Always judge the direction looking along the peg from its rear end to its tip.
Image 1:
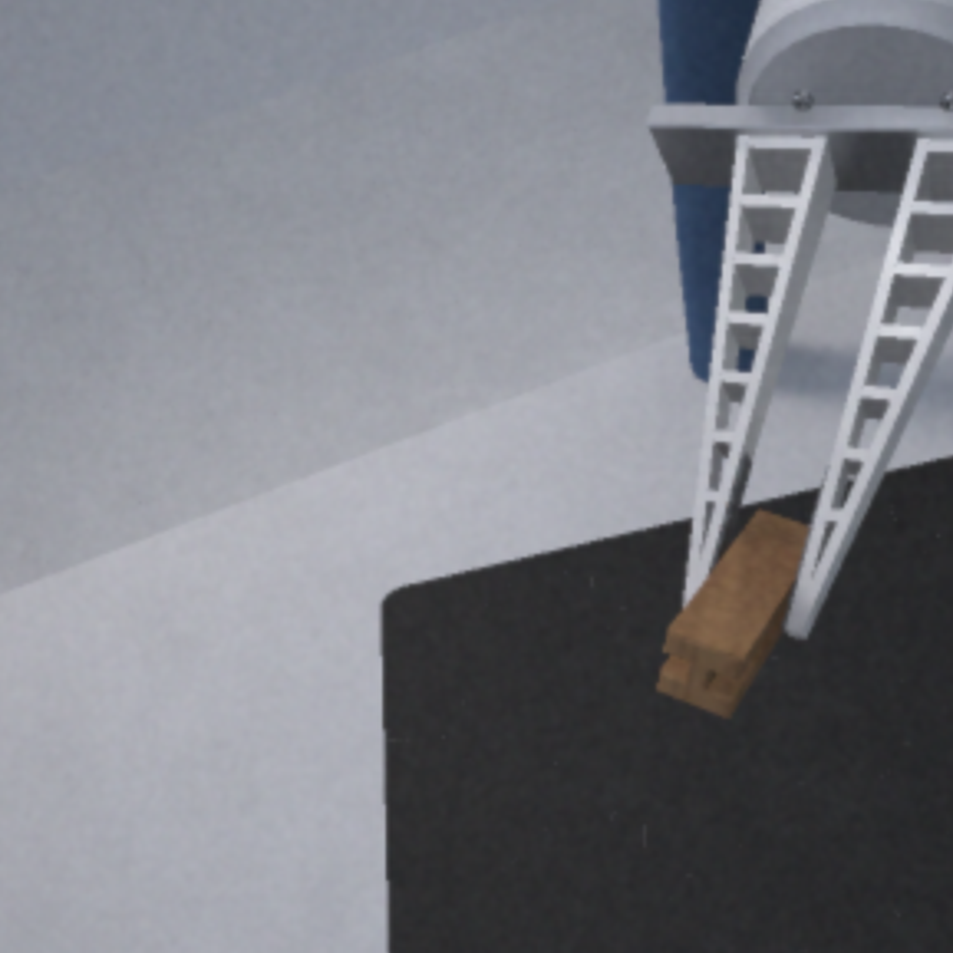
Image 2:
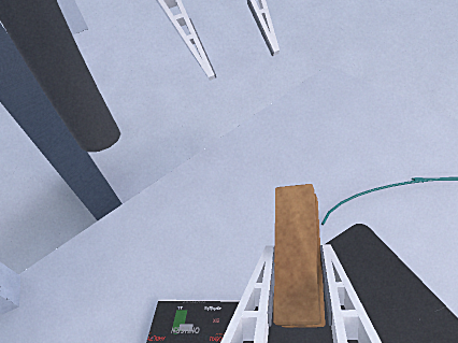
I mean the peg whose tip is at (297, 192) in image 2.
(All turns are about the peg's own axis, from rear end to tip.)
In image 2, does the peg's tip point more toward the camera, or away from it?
Away

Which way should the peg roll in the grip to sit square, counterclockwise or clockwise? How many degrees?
11° clockwise

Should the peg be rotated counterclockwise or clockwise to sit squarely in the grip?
Clockwise
